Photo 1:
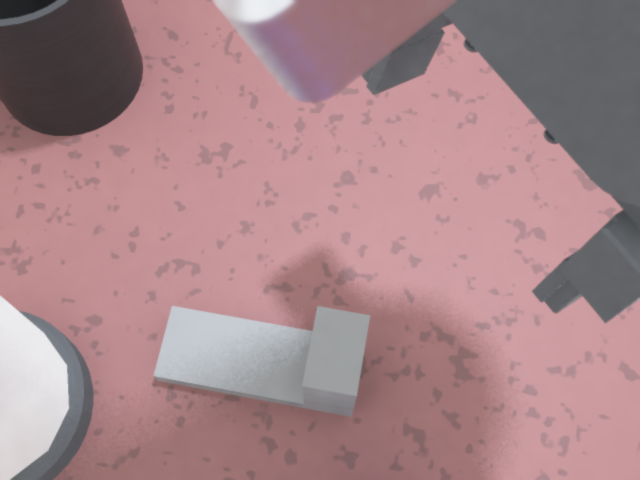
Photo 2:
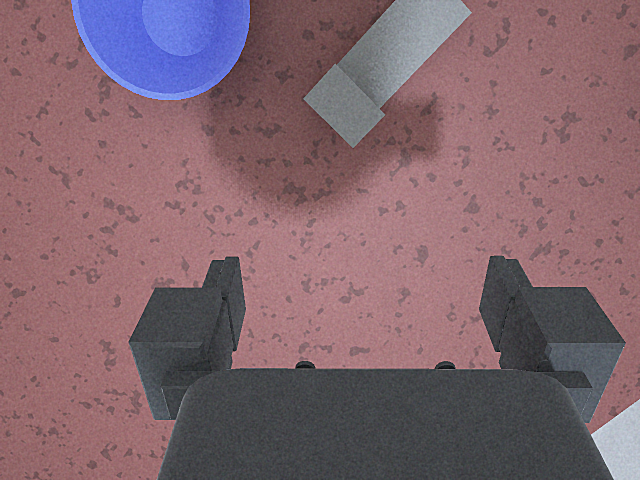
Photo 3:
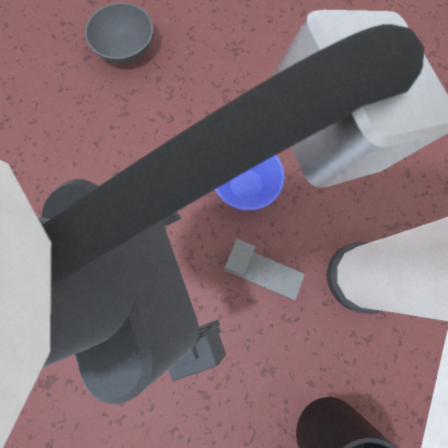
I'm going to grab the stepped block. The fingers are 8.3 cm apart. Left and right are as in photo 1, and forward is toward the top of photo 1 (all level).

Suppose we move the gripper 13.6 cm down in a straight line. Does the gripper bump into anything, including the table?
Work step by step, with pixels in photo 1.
Path of the gripper's tip: [474, 175] to [423, 298]
Height above the table: 15.6 cm to 2.1 cm
Nothing is in the way.
Answer: No.
